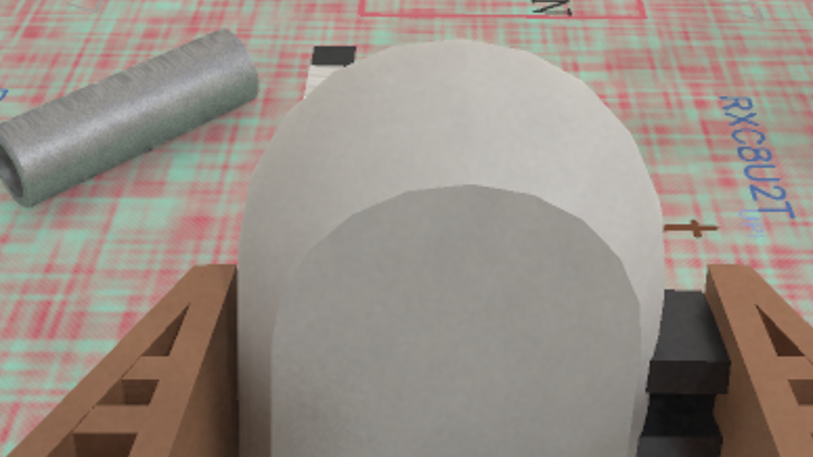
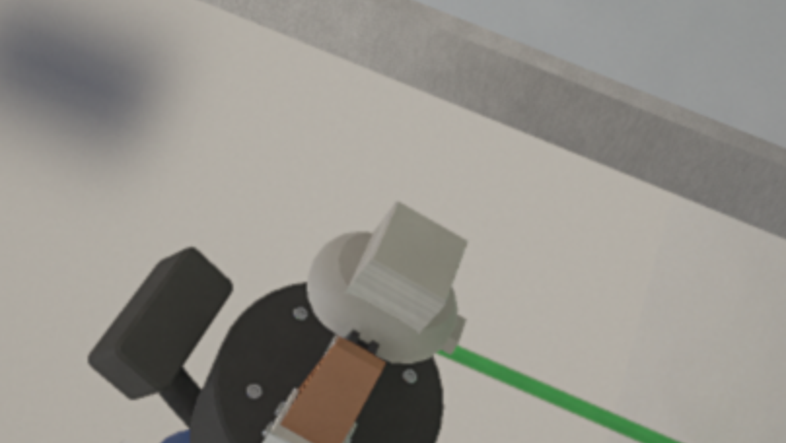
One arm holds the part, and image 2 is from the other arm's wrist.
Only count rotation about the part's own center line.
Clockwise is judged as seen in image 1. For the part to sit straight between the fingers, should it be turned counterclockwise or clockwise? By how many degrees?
3.7 degrees counterclockwise
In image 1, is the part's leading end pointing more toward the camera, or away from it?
Away
